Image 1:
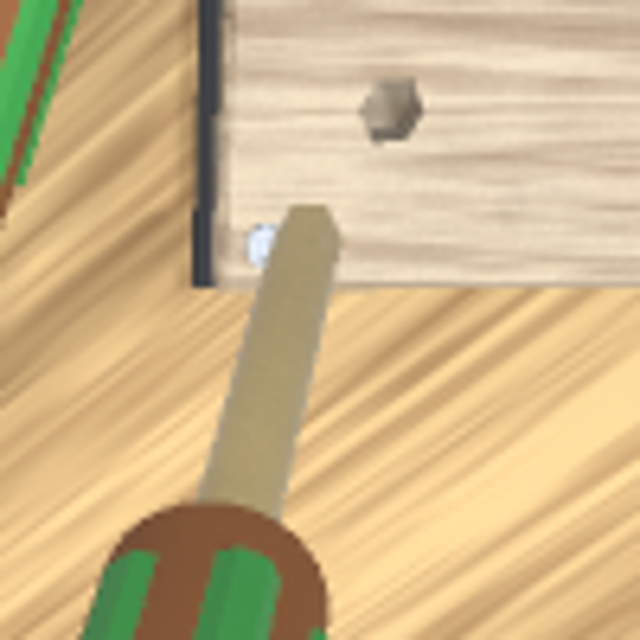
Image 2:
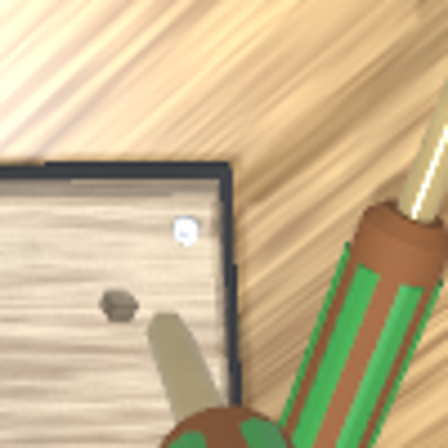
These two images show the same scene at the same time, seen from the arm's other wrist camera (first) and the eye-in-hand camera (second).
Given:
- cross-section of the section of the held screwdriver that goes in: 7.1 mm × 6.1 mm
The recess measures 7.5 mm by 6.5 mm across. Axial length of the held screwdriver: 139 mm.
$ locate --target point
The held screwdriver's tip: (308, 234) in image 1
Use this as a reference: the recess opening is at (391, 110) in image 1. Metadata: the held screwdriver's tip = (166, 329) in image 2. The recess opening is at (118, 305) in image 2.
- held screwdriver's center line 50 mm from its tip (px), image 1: (248, 470)
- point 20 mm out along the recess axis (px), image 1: (419, 147)
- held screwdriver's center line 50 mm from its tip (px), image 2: (203, 423)
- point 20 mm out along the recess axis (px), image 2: (104, 350)
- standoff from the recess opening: 27 mm
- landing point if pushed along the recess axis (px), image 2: (180, 269)
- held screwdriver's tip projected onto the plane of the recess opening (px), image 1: (283, 176)
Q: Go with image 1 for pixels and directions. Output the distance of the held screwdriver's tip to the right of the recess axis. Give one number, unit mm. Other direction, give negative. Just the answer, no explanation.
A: -12
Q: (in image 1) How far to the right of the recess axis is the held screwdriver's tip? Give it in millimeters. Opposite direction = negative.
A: -12
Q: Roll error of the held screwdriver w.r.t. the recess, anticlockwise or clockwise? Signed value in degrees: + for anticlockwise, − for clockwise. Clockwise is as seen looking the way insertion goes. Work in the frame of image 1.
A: 0
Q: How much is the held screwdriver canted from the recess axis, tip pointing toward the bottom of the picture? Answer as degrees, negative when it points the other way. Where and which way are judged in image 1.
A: -9
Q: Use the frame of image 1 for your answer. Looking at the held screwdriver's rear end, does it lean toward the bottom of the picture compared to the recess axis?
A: yes
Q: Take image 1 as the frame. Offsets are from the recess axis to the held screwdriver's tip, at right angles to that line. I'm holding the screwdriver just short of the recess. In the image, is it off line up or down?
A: down
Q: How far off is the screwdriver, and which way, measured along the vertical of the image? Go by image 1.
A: 7 mm toward the bottom
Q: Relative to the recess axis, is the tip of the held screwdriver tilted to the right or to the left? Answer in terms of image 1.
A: right
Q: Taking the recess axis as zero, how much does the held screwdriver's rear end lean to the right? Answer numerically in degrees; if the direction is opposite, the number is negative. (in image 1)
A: -11
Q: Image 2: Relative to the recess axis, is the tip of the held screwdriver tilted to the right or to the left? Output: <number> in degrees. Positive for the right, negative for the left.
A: -8
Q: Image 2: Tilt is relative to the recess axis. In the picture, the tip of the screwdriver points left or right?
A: left
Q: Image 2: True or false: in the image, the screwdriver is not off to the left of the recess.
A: True
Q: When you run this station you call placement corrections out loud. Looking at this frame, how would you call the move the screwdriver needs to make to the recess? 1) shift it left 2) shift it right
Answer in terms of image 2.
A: 1
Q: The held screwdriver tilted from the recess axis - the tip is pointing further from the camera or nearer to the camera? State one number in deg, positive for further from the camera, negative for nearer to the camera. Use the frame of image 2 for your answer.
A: 12
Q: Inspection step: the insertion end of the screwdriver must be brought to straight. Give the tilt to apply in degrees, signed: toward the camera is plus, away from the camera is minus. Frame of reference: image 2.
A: 12°
